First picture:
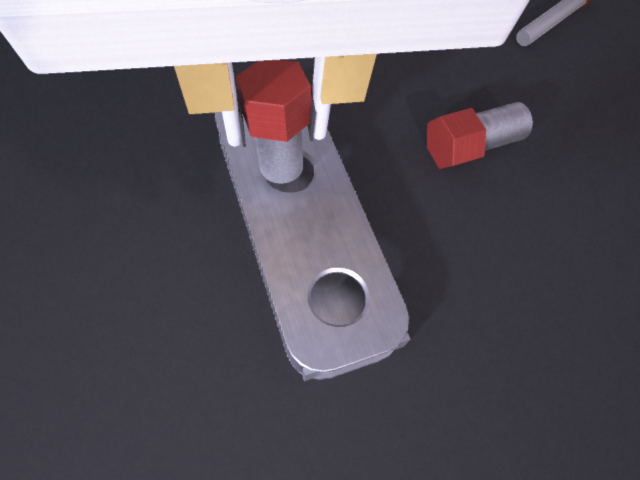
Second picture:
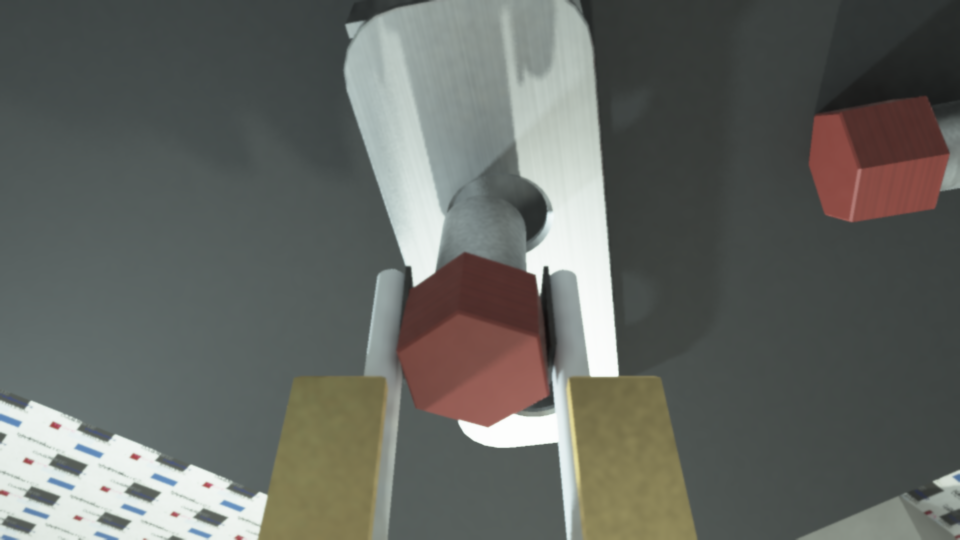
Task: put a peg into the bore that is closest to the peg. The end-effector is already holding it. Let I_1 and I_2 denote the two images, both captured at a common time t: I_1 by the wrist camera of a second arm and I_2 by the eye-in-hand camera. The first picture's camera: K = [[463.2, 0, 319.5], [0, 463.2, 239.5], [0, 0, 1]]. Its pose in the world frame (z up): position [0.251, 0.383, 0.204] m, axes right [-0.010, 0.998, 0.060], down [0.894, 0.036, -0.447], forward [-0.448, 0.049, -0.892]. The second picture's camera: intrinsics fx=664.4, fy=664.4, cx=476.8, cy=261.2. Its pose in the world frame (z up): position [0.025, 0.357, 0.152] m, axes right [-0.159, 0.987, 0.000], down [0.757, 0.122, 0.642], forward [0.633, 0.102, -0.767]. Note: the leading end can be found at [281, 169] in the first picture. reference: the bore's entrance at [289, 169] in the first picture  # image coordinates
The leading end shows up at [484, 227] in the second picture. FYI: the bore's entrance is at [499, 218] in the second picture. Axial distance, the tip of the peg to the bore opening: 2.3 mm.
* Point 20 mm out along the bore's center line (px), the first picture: [289, 143]
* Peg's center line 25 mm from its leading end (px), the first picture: [278, 131]
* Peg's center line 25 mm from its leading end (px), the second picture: [480, 287]
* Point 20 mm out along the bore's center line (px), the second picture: [502, 270]
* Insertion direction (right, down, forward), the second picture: [0.00, -0.64, 0.77]
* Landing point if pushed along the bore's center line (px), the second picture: [484, 222]
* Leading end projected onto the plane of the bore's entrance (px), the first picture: [282, 172]

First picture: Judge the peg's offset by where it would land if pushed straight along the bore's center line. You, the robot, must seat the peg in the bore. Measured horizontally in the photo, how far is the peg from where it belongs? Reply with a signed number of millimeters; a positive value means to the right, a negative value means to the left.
-3.8 mm

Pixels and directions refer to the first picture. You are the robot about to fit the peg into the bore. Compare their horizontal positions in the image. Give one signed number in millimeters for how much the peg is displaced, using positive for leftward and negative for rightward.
+3.8 mm

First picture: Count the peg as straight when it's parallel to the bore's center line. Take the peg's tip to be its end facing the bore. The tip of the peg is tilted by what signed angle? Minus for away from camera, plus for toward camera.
+5°

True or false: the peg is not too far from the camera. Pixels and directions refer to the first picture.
True

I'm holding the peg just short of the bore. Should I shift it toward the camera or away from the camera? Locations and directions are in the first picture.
I should shift it away from the camera.

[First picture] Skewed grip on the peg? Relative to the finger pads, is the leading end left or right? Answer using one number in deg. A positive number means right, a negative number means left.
3

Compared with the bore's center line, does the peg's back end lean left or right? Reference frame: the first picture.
Left

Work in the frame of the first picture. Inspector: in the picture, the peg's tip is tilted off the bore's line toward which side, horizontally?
Right
